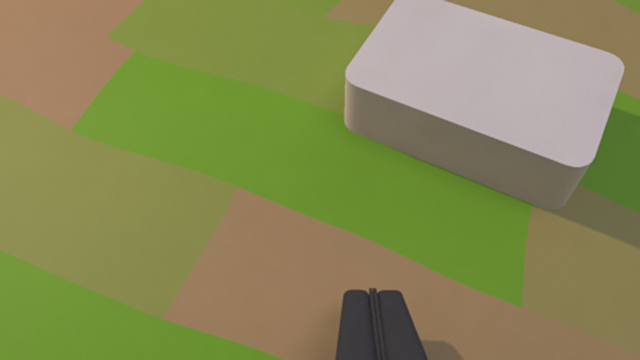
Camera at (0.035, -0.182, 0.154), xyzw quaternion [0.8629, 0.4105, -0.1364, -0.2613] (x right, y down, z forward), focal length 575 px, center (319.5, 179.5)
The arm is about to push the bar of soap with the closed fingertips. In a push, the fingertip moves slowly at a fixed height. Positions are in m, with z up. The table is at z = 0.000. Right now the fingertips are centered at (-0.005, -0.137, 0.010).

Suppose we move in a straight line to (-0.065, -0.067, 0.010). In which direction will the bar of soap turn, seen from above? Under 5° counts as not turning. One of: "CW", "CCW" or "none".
CW
